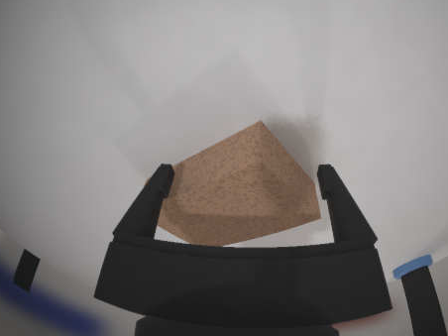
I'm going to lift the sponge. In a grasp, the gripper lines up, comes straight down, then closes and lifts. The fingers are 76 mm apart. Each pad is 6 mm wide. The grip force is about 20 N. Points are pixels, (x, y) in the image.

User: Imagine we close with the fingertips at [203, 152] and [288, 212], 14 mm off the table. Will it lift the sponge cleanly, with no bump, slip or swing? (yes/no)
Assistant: yes
